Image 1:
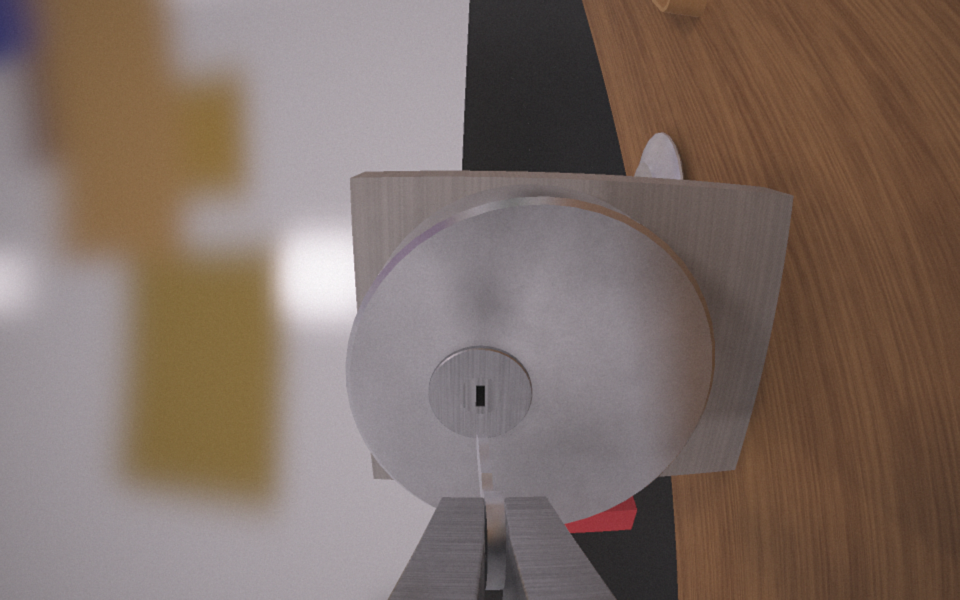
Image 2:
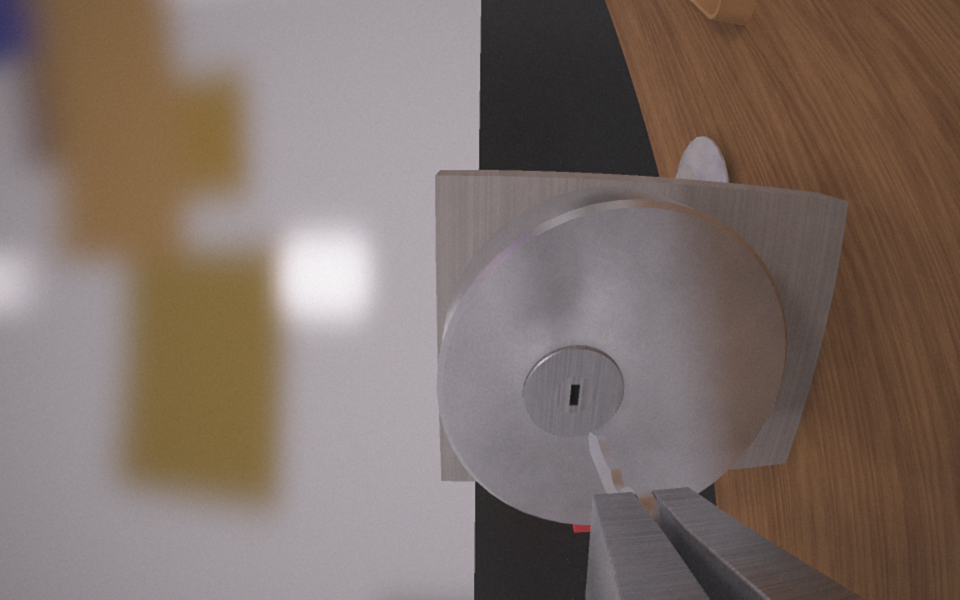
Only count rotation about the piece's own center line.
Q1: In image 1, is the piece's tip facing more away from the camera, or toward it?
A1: Away

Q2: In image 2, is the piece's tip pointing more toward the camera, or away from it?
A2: Away
